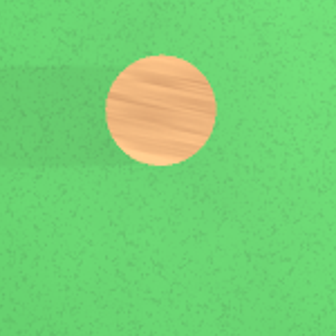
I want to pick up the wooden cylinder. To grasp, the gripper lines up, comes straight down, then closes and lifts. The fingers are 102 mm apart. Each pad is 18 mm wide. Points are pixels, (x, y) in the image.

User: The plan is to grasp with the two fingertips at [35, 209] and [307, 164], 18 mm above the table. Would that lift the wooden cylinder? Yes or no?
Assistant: No
